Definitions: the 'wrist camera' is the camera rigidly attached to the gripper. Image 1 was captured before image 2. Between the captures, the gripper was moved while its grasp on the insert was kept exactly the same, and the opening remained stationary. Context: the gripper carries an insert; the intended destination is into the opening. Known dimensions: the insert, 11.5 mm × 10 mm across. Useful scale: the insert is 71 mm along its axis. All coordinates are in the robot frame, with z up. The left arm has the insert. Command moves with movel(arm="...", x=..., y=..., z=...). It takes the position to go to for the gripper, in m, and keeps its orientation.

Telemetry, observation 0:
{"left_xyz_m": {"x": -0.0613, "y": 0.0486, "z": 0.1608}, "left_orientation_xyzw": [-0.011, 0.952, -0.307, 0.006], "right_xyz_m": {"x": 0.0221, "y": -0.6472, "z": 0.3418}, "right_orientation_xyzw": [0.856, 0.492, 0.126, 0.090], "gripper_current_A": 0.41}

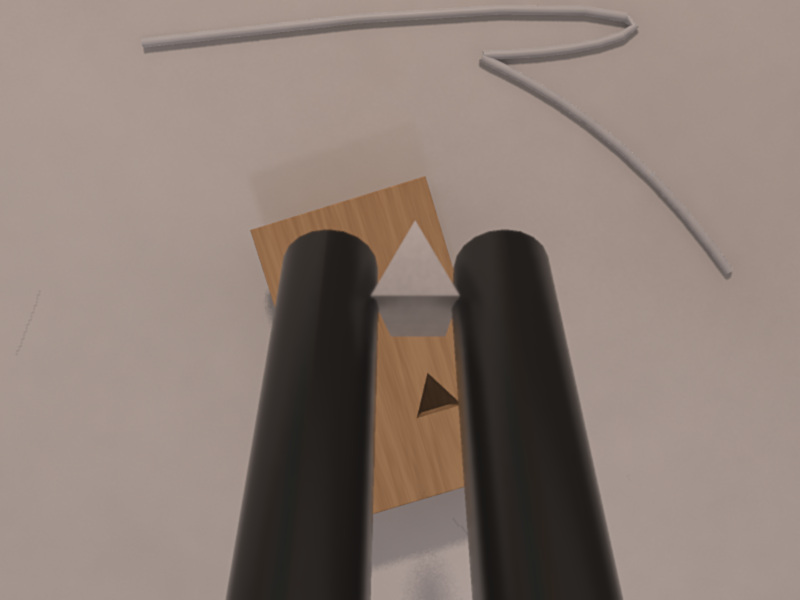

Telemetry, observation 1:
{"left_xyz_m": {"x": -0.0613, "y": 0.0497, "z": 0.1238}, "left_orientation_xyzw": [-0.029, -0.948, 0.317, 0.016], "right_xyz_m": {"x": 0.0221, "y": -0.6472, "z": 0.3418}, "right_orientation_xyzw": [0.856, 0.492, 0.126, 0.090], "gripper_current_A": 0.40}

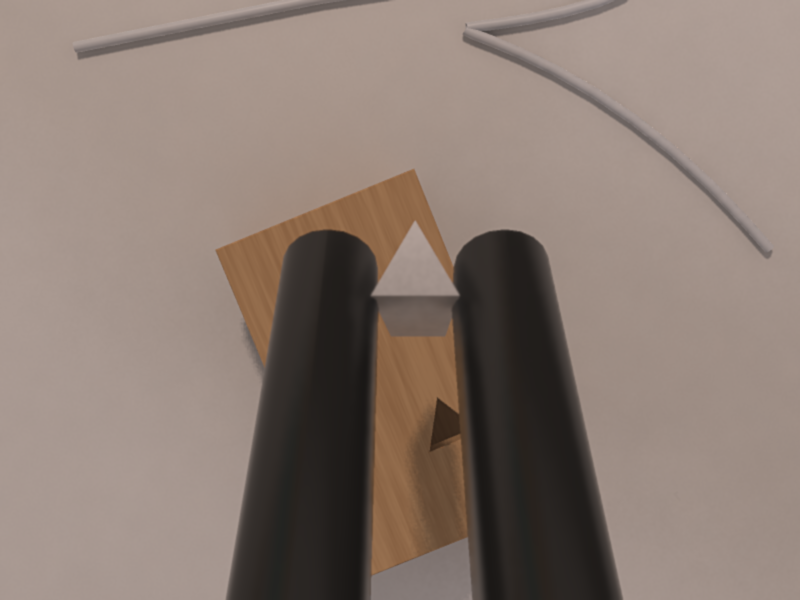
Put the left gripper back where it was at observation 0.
movel(arm="left", x=-0.0613, y=0.0486, z=0.1608)
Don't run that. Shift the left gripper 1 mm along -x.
movel(arm="left", x=-0.0623, y=0.0497, z=0.1238)
